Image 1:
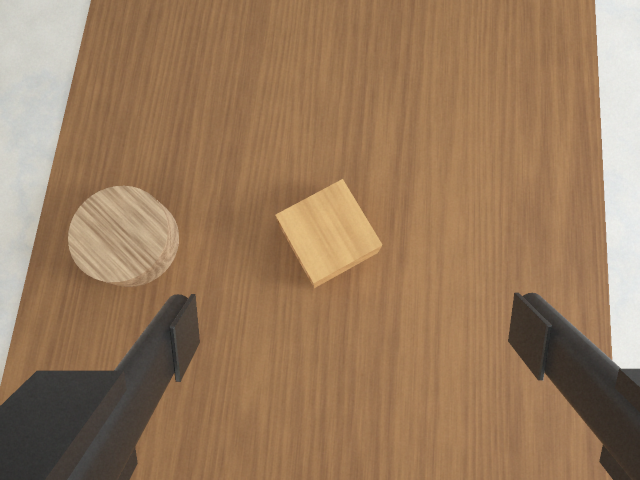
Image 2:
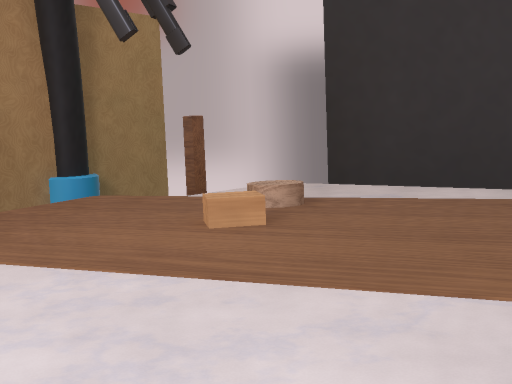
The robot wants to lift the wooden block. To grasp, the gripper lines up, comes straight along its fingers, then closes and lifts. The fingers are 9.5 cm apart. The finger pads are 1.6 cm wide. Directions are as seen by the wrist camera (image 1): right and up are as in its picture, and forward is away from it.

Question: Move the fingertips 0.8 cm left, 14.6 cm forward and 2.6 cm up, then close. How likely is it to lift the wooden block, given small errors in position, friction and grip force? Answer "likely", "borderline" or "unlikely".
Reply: unlikely
